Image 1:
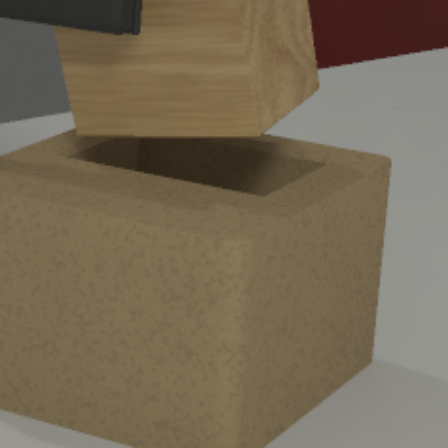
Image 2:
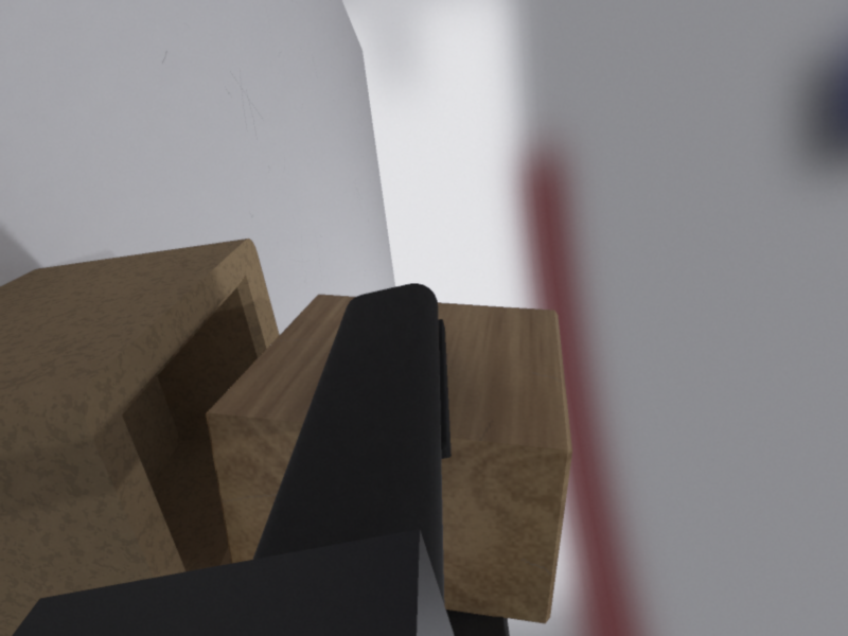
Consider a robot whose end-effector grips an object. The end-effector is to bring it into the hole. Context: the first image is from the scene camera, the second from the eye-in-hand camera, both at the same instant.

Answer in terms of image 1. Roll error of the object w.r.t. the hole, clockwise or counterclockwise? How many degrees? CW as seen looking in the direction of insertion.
0°
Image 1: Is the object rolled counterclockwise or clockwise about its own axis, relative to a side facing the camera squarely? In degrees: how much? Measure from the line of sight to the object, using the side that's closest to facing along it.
Clockwise, 32°
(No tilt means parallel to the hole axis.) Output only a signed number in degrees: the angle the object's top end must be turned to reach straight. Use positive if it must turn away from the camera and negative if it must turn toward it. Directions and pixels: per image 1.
3
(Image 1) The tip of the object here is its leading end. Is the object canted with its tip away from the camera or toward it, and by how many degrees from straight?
Tip away from the camera, 3°
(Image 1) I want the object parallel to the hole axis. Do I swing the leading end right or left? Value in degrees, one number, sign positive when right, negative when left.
-12
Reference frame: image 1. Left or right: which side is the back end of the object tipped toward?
Left
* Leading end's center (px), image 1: (198, 114)
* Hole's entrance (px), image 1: (195, 154)
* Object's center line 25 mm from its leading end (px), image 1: (180, 10)
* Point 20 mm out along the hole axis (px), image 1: (199, 71)
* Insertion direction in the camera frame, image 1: [-0.04, 0.90, 0.44]
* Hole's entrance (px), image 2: (231, 423)
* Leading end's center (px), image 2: (279, 416)
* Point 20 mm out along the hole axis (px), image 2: (330, 411)
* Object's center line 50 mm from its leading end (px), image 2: (538, 442)
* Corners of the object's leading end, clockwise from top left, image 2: (314, 297), (323, 417), (232, 570), (205, 413)
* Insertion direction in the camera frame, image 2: [-0.99, 0.13, 0.06]
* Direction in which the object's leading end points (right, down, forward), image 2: [-0.99, -0.07, 0.15]
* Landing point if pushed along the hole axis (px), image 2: (231, 422)
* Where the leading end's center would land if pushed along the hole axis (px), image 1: (197, 154)
